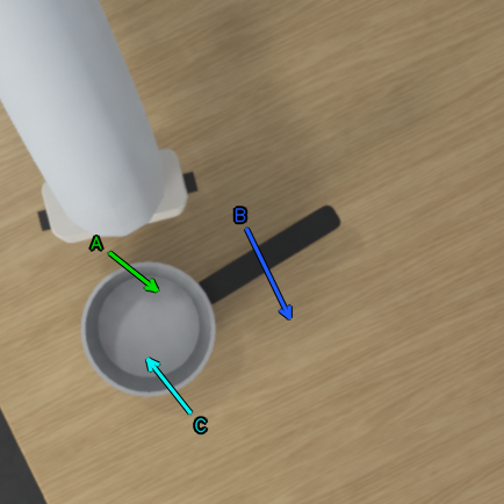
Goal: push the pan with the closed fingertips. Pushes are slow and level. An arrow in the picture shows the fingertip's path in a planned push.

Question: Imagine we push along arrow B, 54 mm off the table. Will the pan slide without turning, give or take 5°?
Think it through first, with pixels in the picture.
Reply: The push goes from (247, 229) to (289, 317).
In the picture, it goes mostly down.
The center of mass is at (157, 321).
The push's line passes right of the center of mass.
Pushing down, right of the center of mass, turns it clockwise.
Answer: No
